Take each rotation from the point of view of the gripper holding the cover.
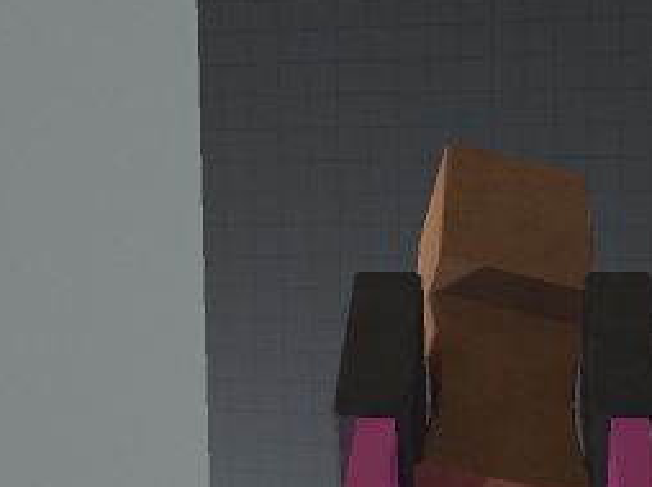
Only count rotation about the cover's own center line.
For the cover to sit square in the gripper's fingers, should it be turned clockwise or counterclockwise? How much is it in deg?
16° counterclockwise
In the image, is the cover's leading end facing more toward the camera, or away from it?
Away
